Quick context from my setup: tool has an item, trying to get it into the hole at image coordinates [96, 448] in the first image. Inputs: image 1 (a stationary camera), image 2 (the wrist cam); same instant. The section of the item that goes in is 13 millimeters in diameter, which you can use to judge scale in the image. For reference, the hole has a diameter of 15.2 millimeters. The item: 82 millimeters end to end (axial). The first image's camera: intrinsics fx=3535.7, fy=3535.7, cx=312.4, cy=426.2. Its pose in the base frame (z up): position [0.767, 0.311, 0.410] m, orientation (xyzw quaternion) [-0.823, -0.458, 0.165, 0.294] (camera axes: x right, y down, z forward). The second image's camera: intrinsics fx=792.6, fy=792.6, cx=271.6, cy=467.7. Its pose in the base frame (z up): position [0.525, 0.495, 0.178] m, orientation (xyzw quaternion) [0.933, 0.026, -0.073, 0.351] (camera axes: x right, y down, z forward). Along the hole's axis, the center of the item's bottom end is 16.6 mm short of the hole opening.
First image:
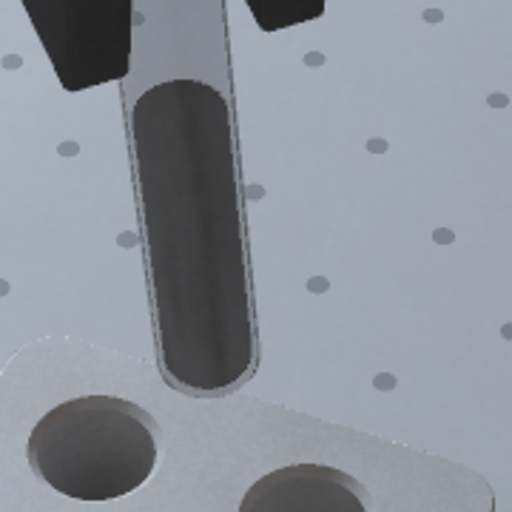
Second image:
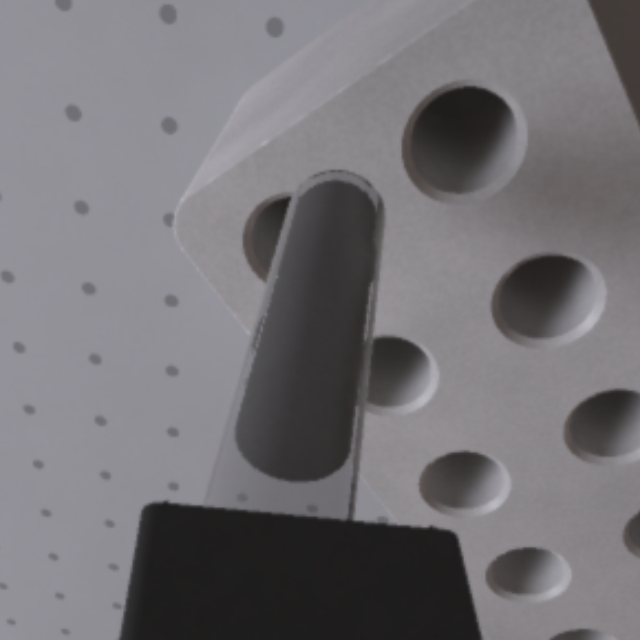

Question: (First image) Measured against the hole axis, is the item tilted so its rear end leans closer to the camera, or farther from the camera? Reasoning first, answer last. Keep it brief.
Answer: Tip at [209, 361]
50 mm back along its center line: [176, 87]
If it were straight, that would be at [198, 76]
The difference has a component of 9.3 px closer to the camera
At about 6.27 px/mm, that's 9.3 / 6.27 = 1.5 mm
Its rear end leans asin(1.5 / 50) = 2° that way, so its tip points farther from the camera
Answer: closer
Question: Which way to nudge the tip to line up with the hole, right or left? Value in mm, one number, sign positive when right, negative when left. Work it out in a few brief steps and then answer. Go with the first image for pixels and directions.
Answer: Tip at [209, 361], hole at [96, 448]
Gap along the axis ≈ 16.6 mm
Pushed straight in, it lands at [212, 445]
Its miss has a component of 116.1 px right
Scale that way ≈ 7.82 px/mm
Offset = 116.1 / 7.82 = 14.8 mm
Answer: -14.8
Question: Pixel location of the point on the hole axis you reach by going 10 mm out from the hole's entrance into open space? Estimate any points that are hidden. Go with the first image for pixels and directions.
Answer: [92, 398]
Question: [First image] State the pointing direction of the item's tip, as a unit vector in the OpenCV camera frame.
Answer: [0.05, 0.61, 0.79]
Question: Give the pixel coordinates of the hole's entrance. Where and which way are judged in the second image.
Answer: [296, 245]
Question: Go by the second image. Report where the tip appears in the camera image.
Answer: [337, 214]
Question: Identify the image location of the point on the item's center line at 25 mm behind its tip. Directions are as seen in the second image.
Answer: [316, 319]
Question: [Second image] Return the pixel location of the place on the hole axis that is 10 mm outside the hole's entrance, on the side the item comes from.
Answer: [287, 274]
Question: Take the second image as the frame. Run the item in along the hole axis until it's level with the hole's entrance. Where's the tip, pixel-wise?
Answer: [347, 168]
